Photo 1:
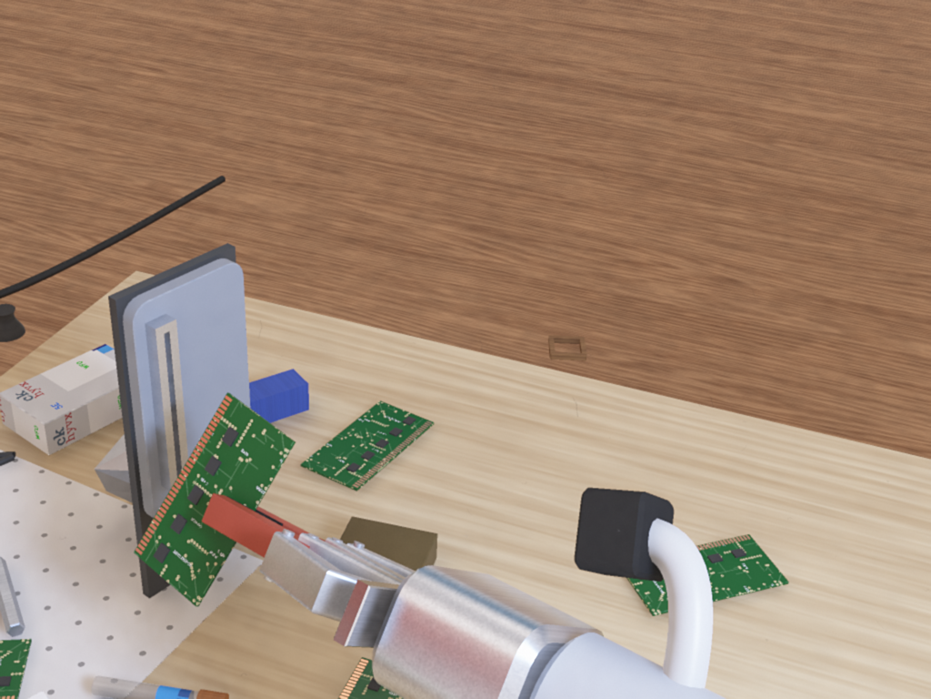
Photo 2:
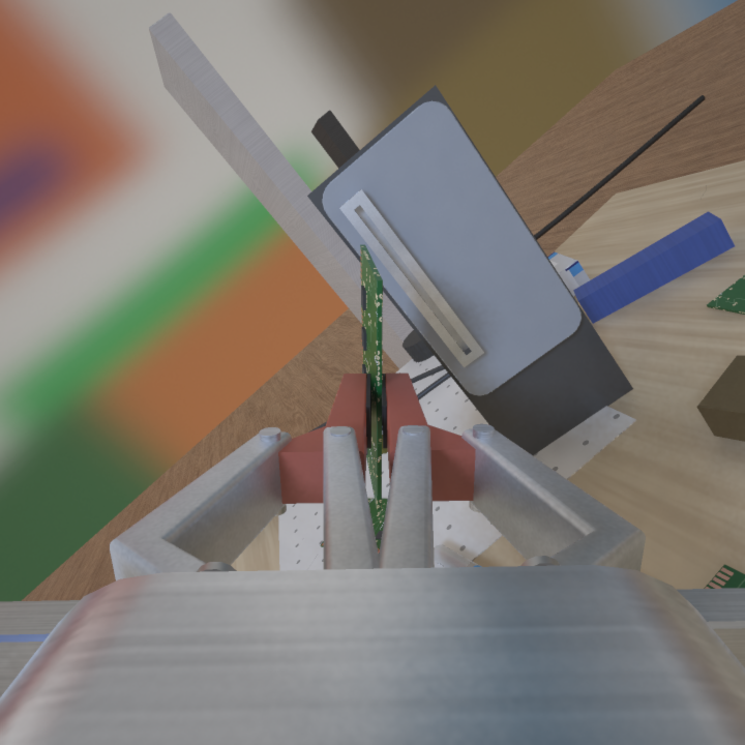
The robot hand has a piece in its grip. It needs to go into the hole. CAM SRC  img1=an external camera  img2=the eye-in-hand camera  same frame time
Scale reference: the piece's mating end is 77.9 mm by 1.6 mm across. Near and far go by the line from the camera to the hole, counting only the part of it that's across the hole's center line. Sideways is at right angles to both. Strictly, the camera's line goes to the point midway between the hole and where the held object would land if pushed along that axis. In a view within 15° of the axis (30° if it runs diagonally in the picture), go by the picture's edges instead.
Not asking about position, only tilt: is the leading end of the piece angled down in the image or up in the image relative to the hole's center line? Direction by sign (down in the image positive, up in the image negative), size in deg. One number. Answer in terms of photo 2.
-7.0
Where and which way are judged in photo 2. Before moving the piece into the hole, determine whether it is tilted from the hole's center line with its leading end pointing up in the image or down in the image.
Up
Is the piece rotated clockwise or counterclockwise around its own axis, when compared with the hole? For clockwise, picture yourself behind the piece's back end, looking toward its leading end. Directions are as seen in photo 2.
Clockwise
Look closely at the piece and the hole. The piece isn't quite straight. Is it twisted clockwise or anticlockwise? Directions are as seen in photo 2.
clockwise
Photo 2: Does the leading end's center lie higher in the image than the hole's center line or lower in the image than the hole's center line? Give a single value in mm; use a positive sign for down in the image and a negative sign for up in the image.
17
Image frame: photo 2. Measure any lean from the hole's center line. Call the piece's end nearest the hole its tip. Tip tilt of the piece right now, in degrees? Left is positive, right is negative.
+5.1°
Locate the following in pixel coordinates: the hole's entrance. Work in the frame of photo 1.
(173, 408)
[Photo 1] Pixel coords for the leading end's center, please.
(181, 472)
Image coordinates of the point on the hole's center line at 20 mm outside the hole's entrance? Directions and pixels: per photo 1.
(203, 426)
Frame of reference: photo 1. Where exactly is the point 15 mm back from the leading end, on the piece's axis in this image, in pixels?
(205, 492)
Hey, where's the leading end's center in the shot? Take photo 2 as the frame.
(364, 352)
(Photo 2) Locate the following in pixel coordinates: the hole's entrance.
(416, 284)
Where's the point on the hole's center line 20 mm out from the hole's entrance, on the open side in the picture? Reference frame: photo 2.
(422, 294)
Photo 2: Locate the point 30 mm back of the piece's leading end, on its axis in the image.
(375, 393)
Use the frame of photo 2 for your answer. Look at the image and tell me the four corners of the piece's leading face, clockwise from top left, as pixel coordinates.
(360, 249), (365, 249), (367, 437), (363, 438)
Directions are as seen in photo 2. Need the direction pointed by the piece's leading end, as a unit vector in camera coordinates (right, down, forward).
[-0.14, -0.46, 0.88]
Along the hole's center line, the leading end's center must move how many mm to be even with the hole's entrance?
39 mm
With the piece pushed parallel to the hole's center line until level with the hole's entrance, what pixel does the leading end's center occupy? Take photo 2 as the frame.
(361, 324)
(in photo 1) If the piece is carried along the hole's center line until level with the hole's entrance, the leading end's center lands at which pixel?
(121, 435)
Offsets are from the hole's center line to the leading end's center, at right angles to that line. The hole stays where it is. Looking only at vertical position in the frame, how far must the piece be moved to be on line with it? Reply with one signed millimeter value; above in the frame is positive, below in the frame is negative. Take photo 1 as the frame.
+22 mm
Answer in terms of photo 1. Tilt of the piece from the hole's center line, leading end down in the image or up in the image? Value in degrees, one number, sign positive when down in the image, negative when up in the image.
-5.8
